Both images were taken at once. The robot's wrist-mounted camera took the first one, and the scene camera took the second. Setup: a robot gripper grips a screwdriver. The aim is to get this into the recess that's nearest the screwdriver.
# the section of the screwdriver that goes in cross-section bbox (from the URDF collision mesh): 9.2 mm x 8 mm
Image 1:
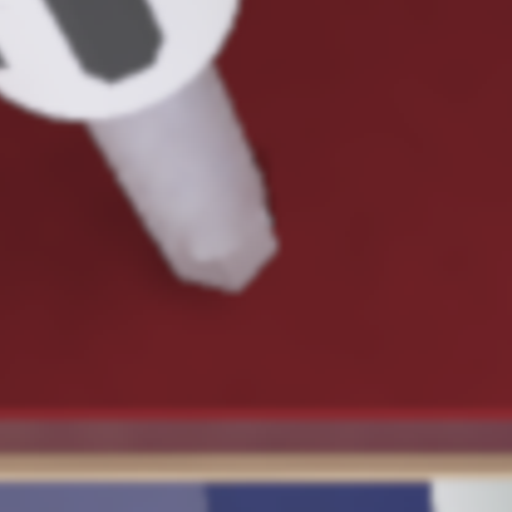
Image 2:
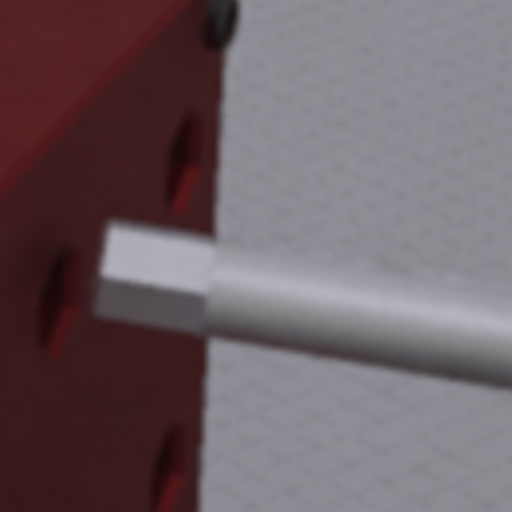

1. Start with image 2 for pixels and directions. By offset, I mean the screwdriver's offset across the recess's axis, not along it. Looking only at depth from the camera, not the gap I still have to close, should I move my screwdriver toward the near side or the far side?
Toward the far side.
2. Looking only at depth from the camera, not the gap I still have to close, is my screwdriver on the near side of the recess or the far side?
It's on the near side.
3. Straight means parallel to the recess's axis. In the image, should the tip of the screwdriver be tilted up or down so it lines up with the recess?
up
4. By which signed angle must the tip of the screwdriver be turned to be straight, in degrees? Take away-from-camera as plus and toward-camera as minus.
+18°
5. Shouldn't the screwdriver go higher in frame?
No
